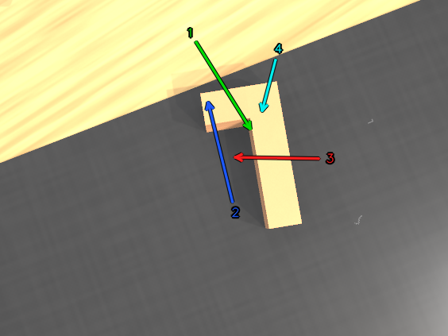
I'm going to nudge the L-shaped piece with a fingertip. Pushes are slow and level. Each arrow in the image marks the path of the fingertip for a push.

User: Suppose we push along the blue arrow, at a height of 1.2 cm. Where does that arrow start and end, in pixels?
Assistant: From [232, 201] to [208, 102]

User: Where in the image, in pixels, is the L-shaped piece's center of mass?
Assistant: [259, 145]

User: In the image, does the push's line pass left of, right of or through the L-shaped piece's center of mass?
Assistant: Left of it

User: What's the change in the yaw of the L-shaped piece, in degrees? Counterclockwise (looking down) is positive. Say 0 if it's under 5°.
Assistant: -21
